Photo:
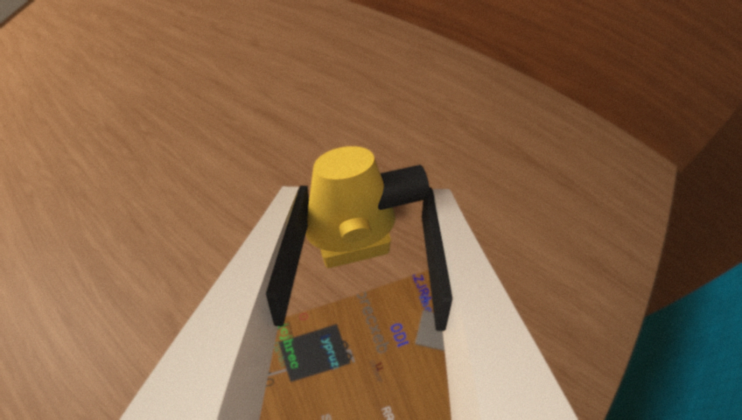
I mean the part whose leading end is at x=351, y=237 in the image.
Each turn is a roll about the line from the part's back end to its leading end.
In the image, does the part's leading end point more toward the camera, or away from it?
Away

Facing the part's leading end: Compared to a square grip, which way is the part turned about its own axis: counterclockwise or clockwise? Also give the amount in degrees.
Clockwise, 16°

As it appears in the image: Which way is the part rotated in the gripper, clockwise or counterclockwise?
Counterclockwise

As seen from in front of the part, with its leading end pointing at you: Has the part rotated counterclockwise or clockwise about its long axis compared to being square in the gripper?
Clockwise
